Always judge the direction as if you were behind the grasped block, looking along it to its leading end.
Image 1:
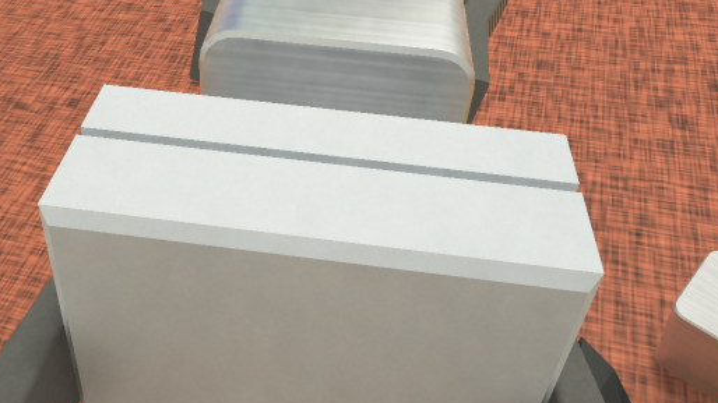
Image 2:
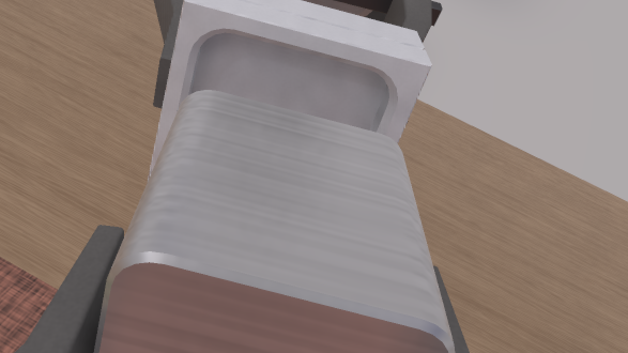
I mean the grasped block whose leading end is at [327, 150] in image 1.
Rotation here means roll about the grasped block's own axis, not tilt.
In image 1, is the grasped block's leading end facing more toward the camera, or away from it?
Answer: Toward
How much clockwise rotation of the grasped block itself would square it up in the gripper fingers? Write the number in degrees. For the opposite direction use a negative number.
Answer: -10
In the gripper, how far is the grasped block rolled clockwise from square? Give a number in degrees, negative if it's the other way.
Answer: 10
